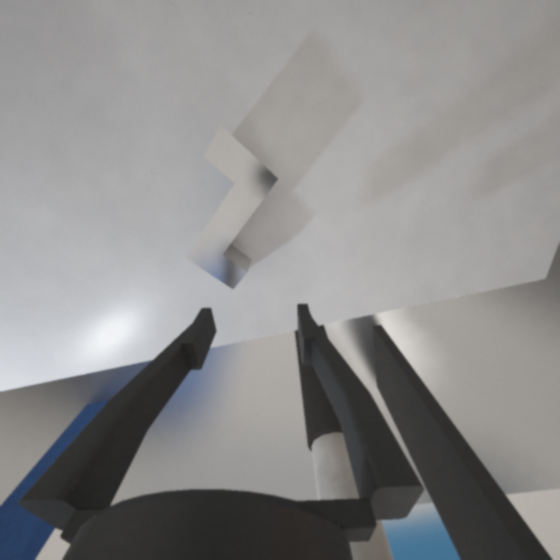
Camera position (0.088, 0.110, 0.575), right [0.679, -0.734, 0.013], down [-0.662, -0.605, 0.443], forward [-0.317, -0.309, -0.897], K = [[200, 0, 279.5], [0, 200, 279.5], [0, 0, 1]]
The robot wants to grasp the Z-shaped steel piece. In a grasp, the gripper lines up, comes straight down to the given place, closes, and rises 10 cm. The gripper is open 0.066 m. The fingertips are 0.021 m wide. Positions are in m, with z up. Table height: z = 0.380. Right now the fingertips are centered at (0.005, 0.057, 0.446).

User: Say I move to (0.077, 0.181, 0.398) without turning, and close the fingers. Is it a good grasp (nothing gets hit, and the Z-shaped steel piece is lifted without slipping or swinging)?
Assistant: No
